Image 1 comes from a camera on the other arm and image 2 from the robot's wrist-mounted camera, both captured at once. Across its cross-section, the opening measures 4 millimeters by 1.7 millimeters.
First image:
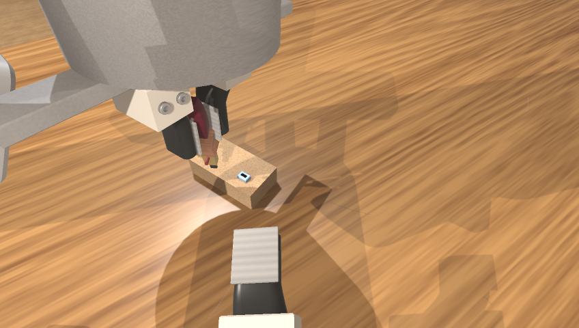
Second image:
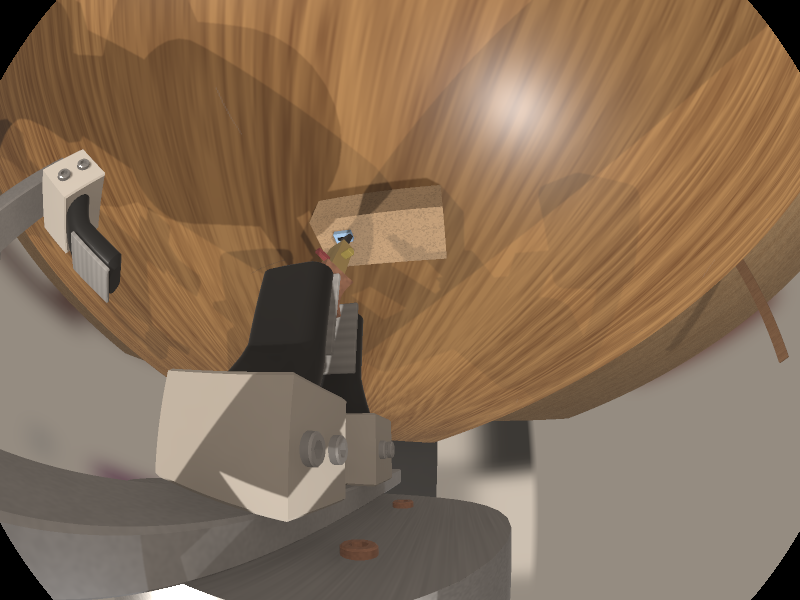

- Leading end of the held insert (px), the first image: (214, 167)
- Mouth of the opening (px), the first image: (243, 175)
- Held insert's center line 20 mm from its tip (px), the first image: (206, 146)
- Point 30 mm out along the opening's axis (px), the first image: (239, 140)
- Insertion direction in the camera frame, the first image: [-0.03, 0.64, 0.77]
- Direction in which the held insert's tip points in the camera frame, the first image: [-0.01, 0.52, 0.86]
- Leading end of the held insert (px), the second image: (347, 237)
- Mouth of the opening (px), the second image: (342, 238)
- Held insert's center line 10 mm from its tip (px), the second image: (337, 257)
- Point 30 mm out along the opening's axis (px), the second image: (326, 303)
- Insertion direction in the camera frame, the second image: [0.05, -0.82, 0.57]
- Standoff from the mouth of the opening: 14.8 mm
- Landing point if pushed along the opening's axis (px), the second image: (355, 208)
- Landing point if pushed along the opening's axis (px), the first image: (218, 183)
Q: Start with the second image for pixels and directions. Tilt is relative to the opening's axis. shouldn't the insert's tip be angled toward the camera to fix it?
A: yes
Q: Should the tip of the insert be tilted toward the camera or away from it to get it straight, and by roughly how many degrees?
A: Toward the camera, 5°
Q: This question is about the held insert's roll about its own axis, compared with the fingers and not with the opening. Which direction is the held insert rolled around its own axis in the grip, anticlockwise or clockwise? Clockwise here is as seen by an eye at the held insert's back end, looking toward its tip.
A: Anticlockwise
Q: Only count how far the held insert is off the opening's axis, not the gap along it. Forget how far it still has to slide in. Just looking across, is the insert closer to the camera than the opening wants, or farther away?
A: closer
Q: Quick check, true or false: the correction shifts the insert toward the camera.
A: False
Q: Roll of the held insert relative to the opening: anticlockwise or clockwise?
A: Anticlockwise
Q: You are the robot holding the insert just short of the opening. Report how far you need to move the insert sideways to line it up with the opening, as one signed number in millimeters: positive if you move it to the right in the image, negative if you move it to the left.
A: -1.3 mm
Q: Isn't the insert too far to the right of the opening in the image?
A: Yes
